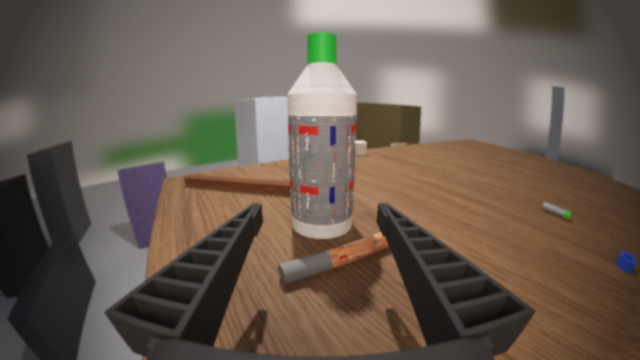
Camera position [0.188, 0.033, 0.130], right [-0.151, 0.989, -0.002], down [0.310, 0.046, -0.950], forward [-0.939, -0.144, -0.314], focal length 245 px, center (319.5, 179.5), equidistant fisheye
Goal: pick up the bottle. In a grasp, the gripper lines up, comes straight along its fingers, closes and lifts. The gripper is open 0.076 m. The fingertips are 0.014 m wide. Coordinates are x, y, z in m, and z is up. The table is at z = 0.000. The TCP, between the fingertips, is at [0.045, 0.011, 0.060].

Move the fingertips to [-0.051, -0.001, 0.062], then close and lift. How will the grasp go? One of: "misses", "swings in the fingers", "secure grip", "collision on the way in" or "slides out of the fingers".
secure grip

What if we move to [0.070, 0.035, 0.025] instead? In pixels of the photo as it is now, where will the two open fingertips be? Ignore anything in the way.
[290, 282] and [408, 278]

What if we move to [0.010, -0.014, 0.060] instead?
[249, 191] and [342, 191]
